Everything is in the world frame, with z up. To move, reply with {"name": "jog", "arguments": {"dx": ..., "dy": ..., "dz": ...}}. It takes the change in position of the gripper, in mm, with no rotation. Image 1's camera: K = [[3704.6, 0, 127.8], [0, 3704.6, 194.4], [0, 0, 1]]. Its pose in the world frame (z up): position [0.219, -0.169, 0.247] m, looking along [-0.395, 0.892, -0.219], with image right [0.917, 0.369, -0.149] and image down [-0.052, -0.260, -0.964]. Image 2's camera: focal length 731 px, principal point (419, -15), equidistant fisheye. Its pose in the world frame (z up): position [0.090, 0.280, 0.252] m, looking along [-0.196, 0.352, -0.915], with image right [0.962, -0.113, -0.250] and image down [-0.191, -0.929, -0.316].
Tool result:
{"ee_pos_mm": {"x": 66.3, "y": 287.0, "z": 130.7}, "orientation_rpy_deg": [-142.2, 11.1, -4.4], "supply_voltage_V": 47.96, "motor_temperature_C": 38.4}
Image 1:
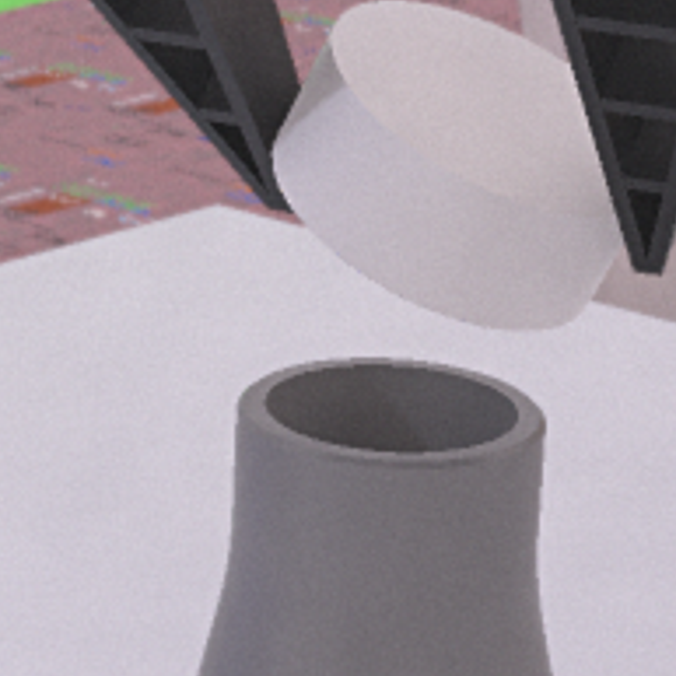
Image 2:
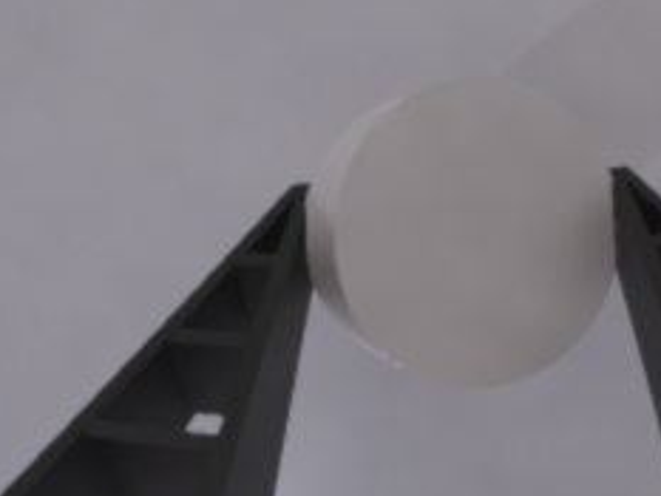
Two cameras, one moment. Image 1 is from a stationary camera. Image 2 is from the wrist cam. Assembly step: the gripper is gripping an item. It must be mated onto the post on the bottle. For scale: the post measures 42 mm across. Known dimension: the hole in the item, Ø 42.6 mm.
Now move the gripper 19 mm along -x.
{"name": "jog", "arguments": {"dx": -19.0, "dy": 0.0, "dz": 0.0}}
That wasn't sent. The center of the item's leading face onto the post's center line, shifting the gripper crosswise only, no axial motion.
{"name": "jog", "arguments": {"dx": -4.5, "dy": 1.3, "dz": 0.9}}
